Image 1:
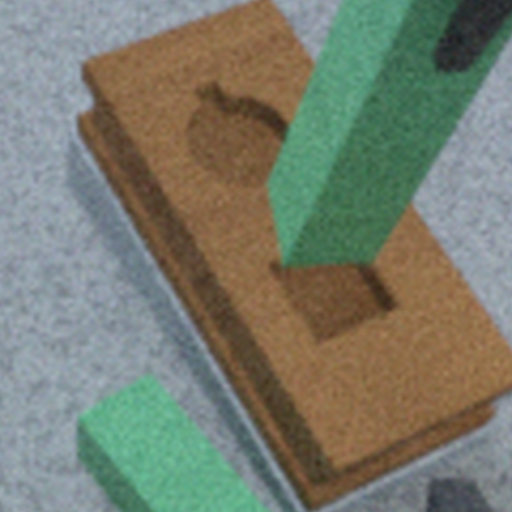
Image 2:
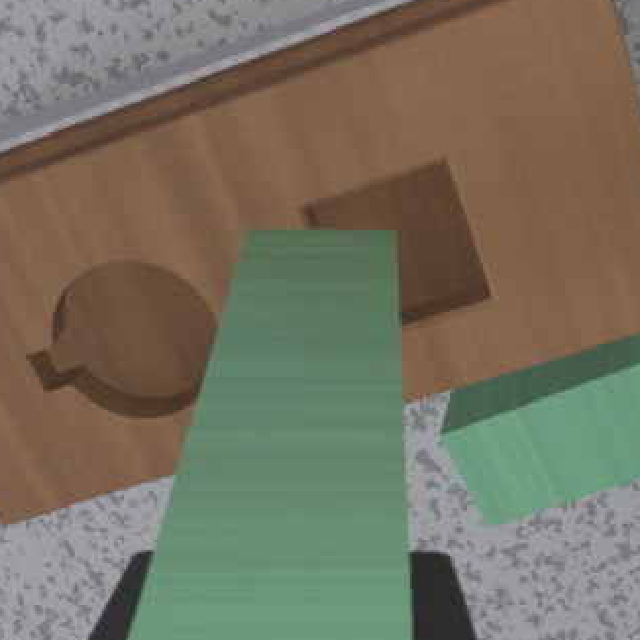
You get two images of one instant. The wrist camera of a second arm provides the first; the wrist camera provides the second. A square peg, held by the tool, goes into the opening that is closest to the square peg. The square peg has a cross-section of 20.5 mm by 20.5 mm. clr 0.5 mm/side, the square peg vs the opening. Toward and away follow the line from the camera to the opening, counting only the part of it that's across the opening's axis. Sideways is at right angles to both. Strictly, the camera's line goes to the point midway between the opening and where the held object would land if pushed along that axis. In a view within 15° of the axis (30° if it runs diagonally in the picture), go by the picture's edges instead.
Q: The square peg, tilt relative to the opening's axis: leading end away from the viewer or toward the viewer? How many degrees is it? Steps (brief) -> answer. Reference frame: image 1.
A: If it were straight, the square peg would be seen about 35° from end-on
It's seen about 33° from end-on
Its rear end leans 35 - 33 = 2° toward the viewer, so its leading end points away from the viewer
Final answer: 2° away
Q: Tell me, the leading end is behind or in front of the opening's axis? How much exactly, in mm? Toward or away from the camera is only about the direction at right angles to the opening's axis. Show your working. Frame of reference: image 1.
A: Image 1: leading end at (320, 222), opening at (334, 285)
Image 2: leading end at (322, 300), opening at (399, 255)
Let g be the gap along the axis, d the offset away from image 1's camera, and s the offset to the right in image 1
s ≈ -8.5 mm
In image 1 it looks 11.0 mm out along the axis: 0.54 g + 0.84 d + 0.02 s = 11.0
In image 2 it looks 7.1 mm out along the axis: 0.33 g - 0.45 d - 0.83 s = 7.1
Solving: g = 9.7 mm, d = 7.0 mm
Final answer: 7.0 mm behind
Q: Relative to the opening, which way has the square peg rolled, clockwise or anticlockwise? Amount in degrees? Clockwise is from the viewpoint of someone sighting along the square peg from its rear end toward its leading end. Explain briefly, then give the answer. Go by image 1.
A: Across its leading end, its midline runs from (275, 225) to (365, 219)
Matched to the opening, that would run from (280, 239) to (359, 206)
So it's rolled about 20° clockwise
Final answer: 20° clockwise
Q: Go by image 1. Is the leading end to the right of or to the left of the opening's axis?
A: Left
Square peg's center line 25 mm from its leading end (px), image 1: (351, 160)
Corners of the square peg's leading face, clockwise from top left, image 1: (266, 184), (355, 179), (374, 261), (283, 267)
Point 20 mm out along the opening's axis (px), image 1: (357, 238)
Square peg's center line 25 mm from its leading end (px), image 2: (315, 371)
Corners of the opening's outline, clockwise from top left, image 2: (303, 210), (447, 161), (492, 299), (355, 342)
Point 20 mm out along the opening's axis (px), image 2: (395, 306)
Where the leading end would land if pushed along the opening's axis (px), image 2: (328, 276)
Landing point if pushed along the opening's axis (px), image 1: (310, 246)
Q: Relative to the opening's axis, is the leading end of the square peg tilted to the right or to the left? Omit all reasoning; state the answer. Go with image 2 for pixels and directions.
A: Left
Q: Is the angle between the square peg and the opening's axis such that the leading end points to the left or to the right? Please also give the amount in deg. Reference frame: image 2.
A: 2° left
